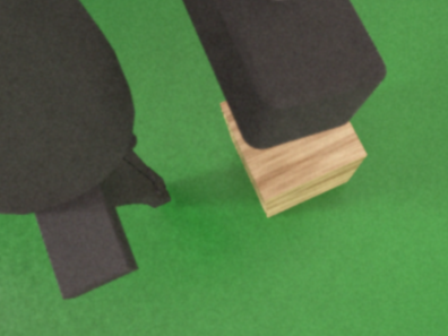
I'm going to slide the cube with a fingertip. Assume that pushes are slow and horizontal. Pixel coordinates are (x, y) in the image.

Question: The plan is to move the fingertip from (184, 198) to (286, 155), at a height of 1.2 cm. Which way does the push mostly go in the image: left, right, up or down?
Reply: right

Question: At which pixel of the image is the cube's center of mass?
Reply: (290, 146)

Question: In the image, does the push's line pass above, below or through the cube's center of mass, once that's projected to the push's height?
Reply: Through it

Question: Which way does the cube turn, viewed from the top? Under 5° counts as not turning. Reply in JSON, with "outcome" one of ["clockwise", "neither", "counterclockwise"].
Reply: {"outcome": "neither"}
